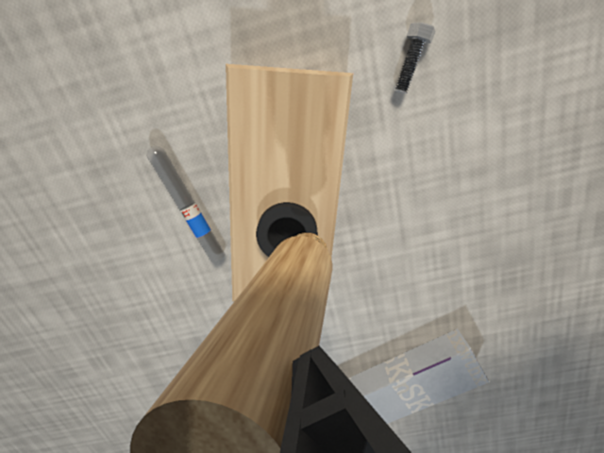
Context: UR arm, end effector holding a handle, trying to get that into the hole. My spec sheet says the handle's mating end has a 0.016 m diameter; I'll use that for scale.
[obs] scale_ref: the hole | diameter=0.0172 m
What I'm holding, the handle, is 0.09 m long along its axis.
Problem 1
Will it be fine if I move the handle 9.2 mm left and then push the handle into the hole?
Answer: Not yet. Tilt the handle's back end 9 deg right and 10 deg away from the camera, pivoting on its tip. Then make that move, and slide it straight in.
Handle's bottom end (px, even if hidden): [308, 251]
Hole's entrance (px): [286, 235]
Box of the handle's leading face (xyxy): [290, 233, 326, 268]
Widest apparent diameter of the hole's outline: 39 px
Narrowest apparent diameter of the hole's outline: 35 px
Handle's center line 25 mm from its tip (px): [297, 274]
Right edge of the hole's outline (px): [306, 236]
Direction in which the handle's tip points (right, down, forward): [0.16, -0.22, 0.96]
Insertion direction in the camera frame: [0.00, -0.39, 0.92]
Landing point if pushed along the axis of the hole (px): [307, 236]
